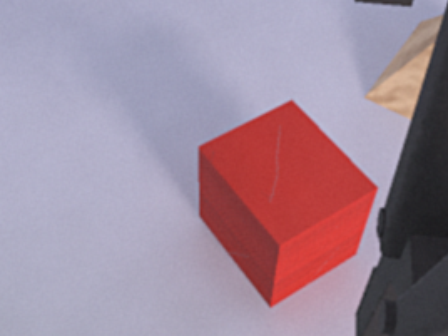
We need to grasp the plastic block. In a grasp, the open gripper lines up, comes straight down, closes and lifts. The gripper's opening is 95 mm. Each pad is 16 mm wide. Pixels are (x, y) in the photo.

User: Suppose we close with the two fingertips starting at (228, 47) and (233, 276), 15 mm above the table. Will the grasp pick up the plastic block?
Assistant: No
